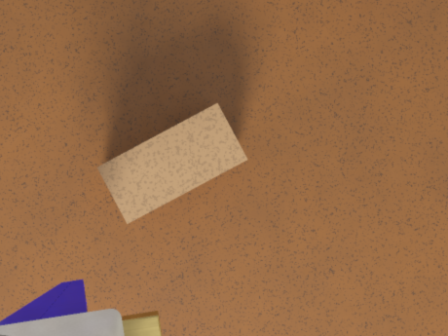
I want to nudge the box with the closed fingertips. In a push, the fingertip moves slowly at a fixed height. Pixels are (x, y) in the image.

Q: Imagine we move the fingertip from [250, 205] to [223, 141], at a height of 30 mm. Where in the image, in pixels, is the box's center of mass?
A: [171, 161]

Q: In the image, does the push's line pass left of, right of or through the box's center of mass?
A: Right of it

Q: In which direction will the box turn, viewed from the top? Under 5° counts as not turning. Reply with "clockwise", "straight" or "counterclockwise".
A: counterclockwise
